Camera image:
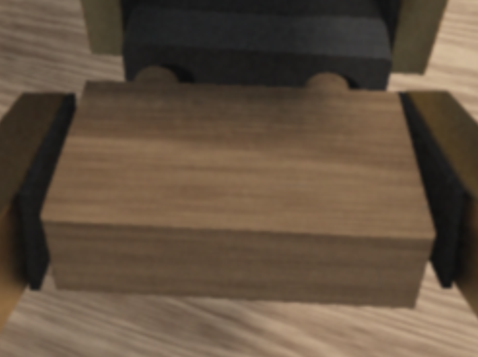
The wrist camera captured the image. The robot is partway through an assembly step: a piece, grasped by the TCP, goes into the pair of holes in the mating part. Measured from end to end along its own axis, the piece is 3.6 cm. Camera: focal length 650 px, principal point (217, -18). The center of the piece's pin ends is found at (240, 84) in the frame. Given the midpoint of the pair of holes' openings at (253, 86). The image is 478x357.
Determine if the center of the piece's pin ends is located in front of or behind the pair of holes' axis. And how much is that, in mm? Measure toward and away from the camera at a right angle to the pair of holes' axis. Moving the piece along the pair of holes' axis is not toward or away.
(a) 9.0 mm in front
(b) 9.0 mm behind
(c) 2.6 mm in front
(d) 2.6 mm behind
c
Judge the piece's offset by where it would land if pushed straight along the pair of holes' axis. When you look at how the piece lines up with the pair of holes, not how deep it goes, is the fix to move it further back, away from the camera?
Yes
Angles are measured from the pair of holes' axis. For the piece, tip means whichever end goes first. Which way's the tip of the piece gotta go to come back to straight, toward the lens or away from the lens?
Toward
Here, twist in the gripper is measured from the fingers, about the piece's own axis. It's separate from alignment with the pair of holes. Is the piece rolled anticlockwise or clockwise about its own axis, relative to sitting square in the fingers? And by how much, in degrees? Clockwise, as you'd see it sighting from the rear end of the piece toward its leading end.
0°
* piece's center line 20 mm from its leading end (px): (237, 171)
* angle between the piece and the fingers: 16°
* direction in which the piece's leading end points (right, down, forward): [0.06, -0.53, 0.85]
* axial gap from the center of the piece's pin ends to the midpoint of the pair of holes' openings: 2.4 mm
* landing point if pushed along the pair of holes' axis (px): (241, 75)
